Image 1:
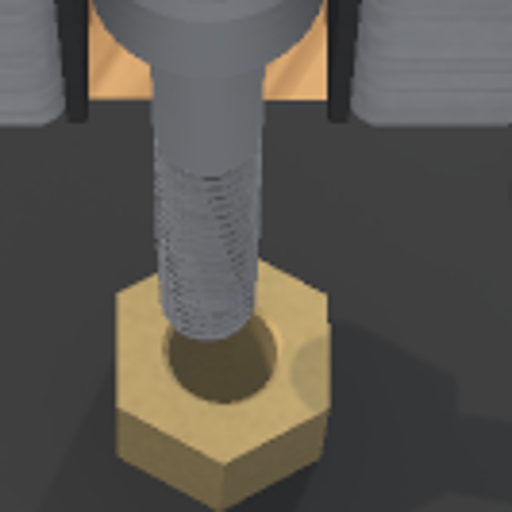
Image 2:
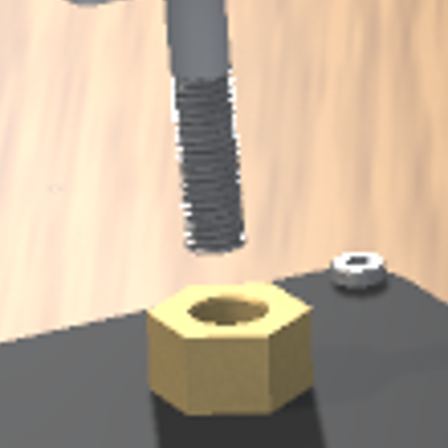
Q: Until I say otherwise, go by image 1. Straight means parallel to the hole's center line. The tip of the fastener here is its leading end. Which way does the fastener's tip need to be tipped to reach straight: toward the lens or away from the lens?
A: Away from the lens, by 3.0°.
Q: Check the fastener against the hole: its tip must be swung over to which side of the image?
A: Left
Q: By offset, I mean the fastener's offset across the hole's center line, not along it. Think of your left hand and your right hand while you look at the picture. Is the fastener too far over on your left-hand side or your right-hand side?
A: It's too far over on the left-hand side.
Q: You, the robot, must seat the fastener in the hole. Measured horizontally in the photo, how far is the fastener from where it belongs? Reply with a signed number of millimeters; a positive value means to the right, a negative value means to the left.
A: -1.2 mm
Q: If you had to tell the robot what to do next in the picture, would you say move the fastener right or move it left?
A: I'd say move it right.
